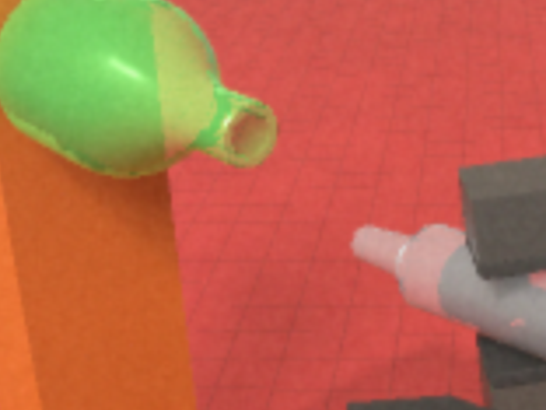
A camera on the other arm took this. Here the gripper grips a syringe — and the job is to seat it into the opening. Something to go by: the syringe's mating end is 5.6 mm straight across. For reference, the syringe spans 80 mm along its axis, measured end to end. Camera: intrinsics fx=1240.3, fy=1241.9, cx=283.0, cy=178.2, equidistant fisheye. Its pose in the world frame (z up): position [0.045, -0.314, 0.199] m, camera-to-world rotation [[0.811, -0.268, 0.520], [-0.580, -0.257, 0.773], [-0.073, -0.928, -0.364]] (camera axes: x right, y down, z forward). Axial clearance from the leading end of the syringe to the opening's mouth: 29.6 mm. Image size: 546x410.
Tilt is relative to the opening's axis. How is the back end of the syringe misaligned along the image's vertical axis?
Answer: Tilted up
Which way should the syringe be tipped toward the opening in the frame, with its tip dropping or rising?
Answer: rising
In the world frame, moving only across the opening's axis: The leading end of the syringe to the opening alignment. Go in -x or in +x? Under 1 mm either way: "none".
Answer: +x
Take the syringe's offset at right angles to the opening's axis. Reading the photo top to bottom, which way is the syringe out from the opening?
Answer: Toward the bottom
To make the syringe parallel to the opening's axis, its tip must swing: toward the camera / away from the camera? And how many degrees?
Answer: Away, 1°
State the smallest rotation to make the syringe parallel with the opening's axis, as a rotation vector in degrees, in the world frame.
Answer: [2, 0, -3]
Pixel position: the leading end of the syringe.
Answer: (365, 242)
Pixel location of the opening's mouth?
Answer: (251, 135)
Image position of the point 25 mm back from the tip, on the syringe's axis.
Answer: (506, 294)
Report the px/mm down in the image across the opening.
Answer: 6.7
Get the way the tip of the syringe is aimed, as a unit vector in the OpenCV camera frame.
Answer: [-0.62, -0.21, 0.76]
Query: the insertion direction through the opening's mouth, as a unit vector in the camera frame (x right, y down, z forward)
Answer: [-0.58, -0.26, 0.77]
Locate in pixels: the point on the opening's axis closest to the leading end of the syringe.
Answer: (378, 188)
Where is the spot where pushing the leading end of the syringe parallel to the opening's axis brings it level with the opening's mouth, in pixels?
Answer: (240, 183)
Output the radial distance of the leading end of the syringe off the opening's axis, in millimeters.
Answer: 7 mm
